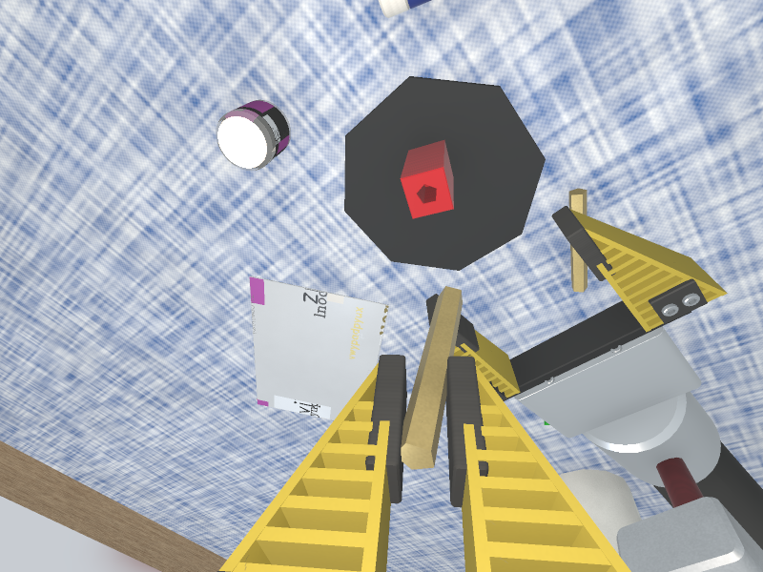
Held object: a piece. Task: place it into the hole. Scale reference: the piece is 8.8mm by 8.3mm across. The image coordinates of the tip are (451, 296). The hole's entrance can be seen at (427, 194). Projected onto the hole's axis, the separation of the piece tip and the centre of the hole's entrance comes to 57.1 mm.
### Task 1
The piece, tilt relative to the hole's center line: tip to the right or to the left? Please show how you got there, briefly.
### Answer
Tip at (451, 296)
50 mm back along its center line: (426, 406)
If it were straight, that would be at (451, 419)
The difference has a component of 25.8 px to the left
At about 4.17 px/mm, that's 25.8 / 4.17 = 6.2 mm
Its rear end leans asin(6.2 / 50) = 7° that way, so its tip points to the right
=> right

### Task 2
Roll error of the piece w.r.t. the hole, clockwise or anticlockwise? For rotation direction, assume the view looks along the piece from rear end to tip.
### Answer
anticlockwise

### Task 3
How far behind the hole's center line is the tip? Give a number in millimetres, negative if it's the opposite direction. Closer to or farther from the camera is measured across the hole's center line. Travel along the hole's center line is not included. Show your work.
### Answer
Tip at (451, 296), hole at (427, 194)
Gap along the axis ≈ 57.1 mm
Pushed straight in, it lands at (450, 223)
Its miss has a component of 28.5 px away from the viewer
Scale that way ≈ 2.04 px/mm
Offset = 28.5 / 2.04 = 14.0 mm
=> 14.0

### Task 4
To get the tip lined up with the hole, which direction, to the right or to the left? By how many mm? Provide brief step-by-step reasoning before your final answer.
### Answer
Tip at (451, 296), hole at (427, 194)
Gap along the axis ≈ 57.1 mm
Pushed straight in, it lands at (450, 223)
Its miss has a component of 25.0 px to the right
Scale that way ≈ 2.21 px/mm
Offset = 25.0 / 2.21 = 11.3 mm
=> 11.3 mm left

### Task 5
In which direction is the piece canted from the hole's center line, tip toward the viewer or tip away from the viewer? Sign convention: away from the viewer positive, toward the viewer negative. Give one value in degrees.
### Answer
4

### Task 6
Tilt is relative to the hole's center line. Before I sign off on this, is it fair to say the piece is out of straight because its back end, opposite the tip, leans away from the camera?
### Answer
No
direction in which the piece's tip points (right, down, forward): [0.25, -0.51, 0.82]
